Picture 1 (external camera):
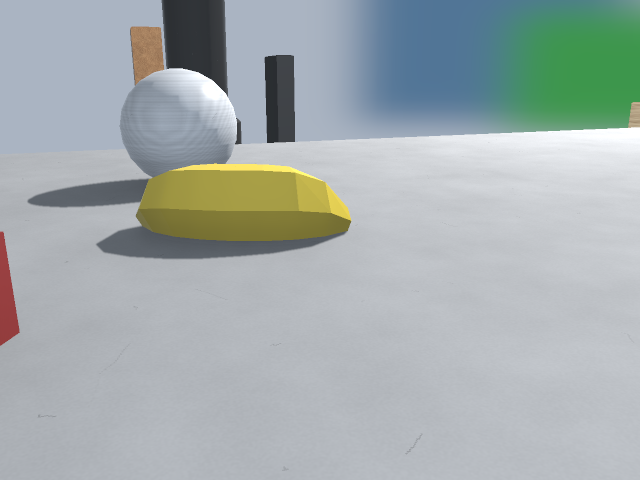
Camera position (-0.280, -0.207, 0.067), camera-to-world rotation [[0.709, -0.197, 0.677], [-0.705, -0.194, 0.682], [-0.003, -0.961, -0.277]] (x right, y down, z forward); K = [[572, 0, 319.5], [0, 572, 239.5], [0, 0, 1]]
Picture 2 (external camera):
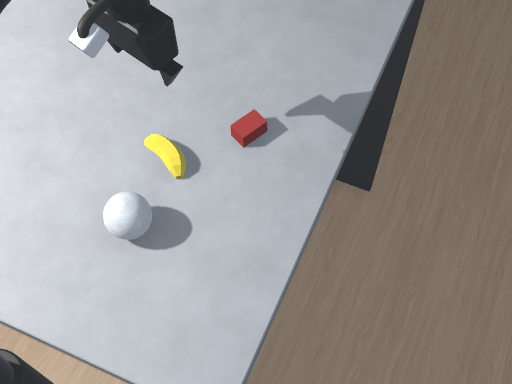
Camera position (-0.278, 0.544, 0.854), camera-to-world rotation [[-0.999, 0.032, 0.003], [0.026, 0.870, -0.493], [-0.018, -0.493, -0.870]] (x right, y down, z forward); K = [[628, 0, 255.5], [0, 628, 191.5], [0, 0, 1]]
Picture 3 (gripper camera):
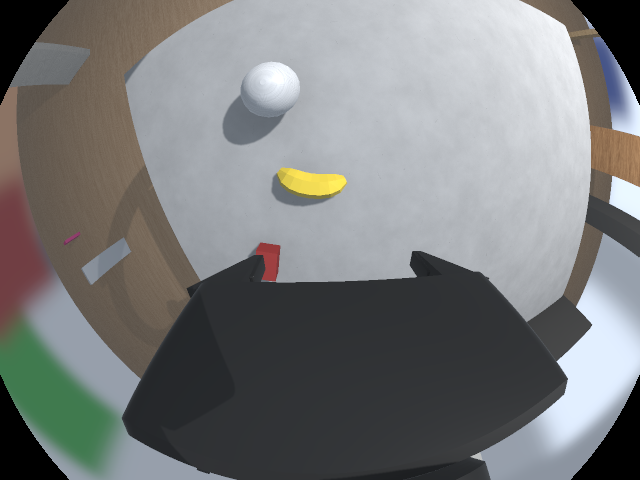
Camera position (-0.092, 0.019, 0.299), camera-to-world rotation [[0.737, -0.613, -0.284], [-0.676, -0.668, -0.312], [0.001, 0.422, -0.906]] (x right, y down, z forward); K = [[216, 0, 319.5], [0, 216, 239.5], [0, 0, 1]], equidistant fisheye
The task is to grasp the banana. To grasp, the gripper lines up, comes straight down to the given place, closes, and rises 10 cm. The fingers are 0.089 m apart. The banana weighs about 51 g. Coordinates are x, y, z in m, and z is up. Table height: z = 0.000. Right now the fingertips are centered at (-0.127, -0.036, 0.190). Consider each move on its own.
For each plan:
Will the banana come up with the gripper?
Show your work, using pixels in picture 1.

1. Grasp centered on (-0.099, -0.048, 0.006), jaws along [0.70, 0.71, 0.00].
Open fingertips: (352, 200) and (365, 253)
Their height above the table: 0.006 m
Way in: clear.
The fingers overlap it by 0.005 m from their tips.
They only catch its edge, so the first finger pushes it aside.
Answer: No.

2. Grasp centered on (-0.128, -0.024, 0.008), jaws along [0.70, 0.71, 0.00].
Open fingertips: (276, 196) and (258, 248)
Their height above the table: 0.008 m
Way in: clear.
The fingers overlap it by 0.021 m from their tips.
Width at the pads: 0.033 m
Once gripped, the pads press on it head-on.
Weight: about 51 g
Center of mass: (237, 203), 0.013 m horizontally from the middle of where it's gripped
The pads can hold that.
Answer: Yes.

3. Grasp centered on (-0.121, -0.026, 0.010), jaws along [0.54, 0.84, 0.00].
Open fingertips: (271, 192) and (305, 240)
Their height above the table: 0.010 m
Way in: clear.
The fingers overlap it by 0.020 m from their tips.
Width at the pads: 0.033 m
Once gripped, the pads press on it about 5° from head-on.
Weight: about 51 g
Center of mass: (237, 203), 0.023 m horizontally from the middle of where it's gripped
The pads can hold that.
Answer: Yes.

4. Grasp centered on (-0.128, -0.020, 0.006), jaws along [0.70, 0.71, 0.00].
Open fingertips: (272, 200) and (252, 253)
Their height above the table: 0.006 m
Way in: clear.
The fingers overlap it by 0.024 m from their tips.
Width at the pads: 0.033 m
Once gripped, the pads press on it head-on.
Weight: about 51 g
Center of mass: (237, 203), 0.012 m horizontally from the middle of where it's gripped
The pads can hold that.
Answer: Yes.

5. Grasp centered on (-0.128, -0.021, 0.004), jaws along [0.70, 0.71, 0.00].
Open fingertips: (275, 203) and (256, 257)
Their height above the table: 0.004 m
Way in: clear.
The fingers overlap it by 0.025 m from their tips.
Width at the pads: 0.033 m
Once gripped, the pads press on it head-on.
Weight: about 51 g
Center of mass: (237, 203), 0.013 m horizontally from the middle of where it's gripped
The pads can hold that.
Answer: Yes.

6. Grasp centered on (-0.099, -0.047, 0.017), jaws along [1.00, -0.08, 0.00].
Open fingertips: (271, 210) and (424, 182)
Their height above the table: 0.017 m
Way in: clear.
The fingers overlap it by 0.004 m from their tips.
They only catch its edge, so the first finger pushes it aside.
Answer: No.

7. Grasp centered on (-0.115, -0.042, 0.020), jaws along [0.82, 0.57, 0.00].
Open fingertips: (296, 218) and (337, 174)
Their height above the table: 0.020 m
Way in: clear.
The fingers overlap it by 0.006 m from their tips.
They meet a corner or a slope.
That's too steep for friction to hold.
Answer: No.

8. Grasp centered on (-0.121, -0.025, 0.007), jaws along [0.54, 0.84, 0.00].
Open fingertips: (270, 197) and (303, 246)
Their height above the table: 0.007 m
Way in: clear.
The fingers overlap it by 0.022 m from their tips.
Width at the pads: 0.033 m
Once gripped, the pads press on it head-on.
Weight: about 51 g
Center of mass: (237, 203), 0.023 m horizontally from the middle of where it's gripped
The pads can hold that.
Answer: Yes.
